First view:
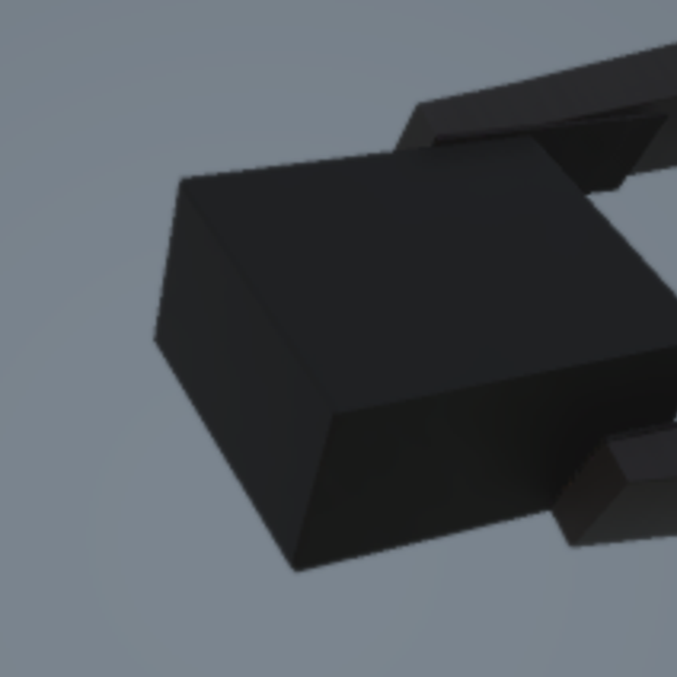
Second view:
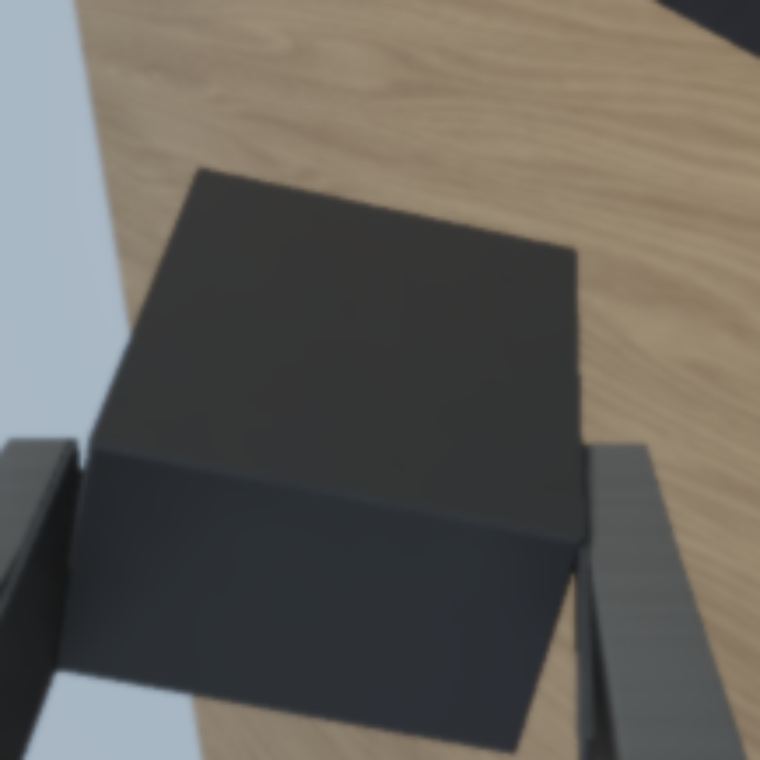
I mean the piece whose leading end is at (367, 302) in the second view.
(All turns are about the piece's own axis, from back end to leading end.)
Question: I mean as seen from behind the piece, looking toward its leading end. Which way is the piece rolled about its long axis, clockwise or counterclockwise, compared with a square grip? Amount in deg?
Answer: 13.1° clockwise
